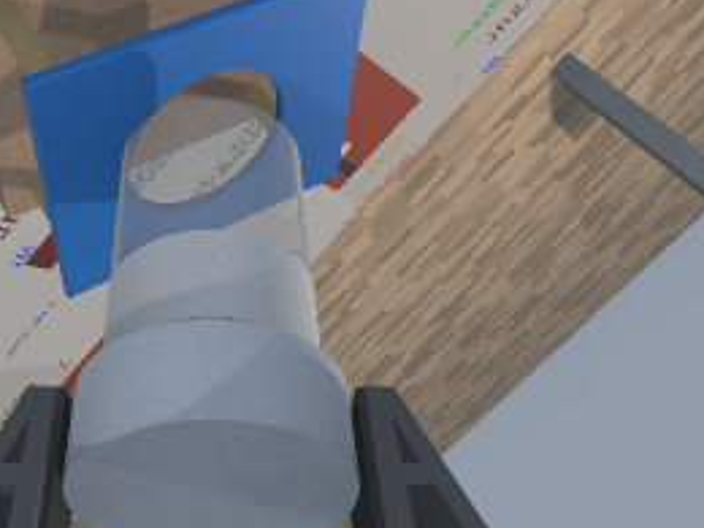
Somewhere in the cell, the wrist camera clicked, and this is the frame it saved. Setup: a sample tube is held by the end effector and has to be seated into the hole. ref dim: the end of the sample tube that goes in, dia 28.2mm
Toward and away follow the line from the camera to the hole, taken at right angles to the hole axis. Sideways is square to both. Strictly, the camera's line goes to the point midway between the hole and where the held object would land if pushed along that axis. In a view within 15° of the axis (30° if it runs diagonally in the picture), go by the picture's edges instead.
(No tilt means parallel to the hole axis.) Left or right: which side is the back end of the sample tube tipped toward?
Left
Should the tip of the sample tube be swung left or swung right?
It should be swung left.
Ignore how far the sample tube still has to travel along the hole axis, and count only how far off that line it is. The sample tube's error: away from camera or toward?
Toward the camera.
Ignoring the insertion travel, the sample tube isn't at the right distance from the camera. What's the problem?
It's too close to the camera.
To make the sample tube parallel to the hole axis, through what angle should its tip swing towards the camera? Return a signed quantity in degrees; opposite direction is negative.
17.9
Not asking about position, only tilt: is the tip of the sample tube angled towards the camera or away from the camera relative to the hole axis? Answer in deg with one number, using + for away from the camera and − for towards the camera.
17.9
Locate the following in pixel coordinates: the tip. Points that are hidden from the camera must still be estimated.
(211, 163)
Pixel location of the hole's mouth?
(208, 143)
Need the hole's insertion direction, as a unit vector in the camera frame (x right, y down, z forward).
[-0.51, -0.65, 0.57]
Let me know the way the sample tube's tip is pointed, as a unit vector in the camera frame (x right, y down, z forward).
[0.00, -0.71, 0.71]
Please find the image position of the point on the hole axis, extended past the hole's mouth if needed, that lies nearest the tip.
(229, 168)
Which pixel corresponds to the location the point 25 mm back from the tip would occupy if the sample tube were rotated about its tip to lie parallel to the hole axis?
(299, 272)
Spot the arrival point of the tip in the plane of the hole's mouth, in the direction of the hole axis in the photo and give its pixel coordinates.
(190, 137)
